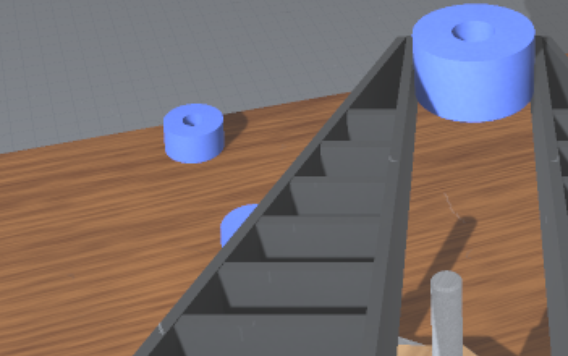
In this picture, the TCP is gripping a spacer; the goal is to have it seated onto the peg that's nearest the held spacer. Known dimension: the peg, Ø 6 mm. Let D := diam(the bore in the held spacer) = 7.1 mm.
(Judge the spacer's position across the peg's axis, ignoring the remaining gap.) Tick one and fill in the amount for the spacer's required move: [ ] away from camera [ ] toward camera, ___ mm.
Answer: Away from camera, 4.7 mm
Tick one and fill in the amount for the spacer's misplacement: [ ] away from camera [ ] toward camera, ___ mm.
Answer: Toward camera, 4.7 mm
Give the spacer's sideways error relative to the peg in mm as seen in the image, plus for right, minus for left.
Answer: +5.2 mm
